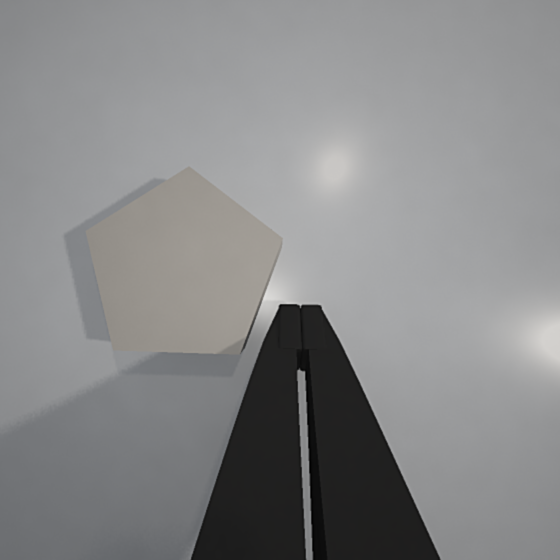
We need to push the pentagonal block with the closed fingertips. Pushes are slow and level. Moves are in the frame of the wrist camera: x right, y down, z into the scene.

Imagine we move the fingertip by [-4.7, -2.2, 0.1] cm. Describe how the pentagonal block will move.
It slides along with almost no turn.

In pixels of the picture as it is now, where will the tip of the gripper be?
[193, 267]

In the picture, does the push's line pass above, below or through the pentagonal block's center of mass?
Through it

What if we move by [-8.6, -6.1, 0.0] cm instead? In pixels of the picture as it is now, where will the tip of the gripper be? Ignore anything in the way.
[104, 179]

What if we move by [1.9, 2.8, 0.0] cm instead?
[341, 380]

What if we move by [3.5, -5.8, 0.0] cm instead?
[377, 185]

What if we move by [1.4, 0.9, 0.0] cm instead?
[330, 337]

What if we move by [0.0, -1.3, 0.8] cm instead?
[297, 287]

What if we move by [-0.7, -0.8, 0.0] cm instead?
[283, 298]
